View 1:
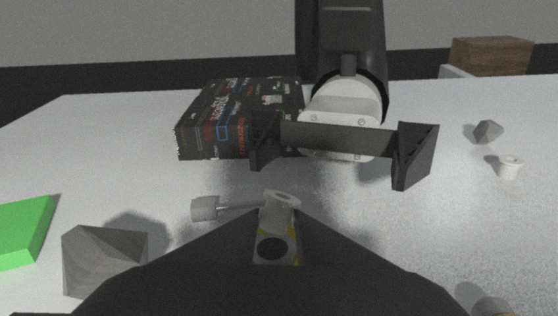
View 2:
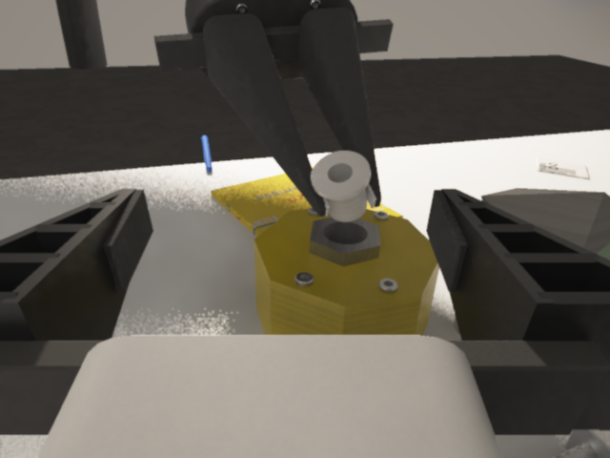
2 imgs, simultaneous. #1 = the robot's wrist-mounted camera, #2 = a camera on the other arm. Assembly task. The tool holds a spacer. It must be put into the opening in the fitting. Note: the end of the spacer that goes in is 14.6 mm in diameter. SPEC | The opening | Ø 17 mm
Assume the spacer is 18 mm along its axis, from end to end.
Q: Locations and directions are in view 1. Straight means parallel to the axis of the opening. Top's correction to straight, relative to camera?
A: 20° toward the camera.
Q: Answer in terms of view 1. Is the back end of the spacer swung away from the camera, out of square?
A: Yes
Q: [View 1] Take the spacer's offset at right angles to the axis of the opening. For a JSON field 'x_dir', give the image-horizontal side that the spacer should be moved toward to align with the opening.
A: left
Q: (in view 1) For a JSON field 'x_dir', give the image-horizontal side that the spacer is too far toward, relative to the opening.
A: right
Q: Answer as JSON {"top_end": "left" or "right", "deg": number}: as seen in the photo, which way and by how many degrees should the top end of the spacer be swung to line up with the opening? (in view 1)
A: {"top_end": "left", "deg": 21}
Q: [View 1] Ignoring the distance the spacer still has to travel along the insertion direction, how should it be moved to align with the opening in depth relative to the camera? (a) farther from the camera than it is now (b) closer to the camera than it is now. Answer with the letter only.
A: b
